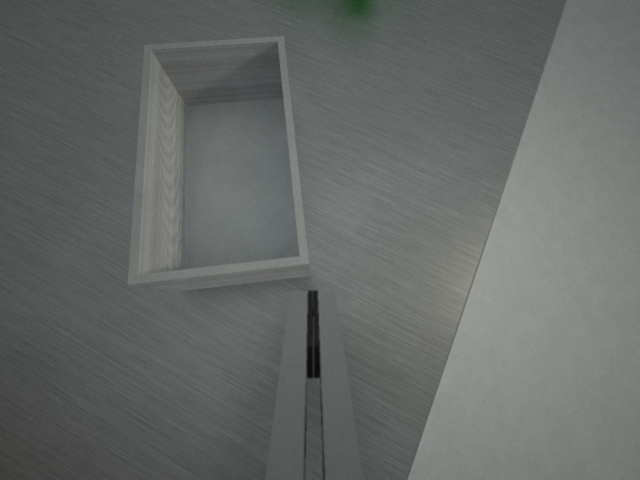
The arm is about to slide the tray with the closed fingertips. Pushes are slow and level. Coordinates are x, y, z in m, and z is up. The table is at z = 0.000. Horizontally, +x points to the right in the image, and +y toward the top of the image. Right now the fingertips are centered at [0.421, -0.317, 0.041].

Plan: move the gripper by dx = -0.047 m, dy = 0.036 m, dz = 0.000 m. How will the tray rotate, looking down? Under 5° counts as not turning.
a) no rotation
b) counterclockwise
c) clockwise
c
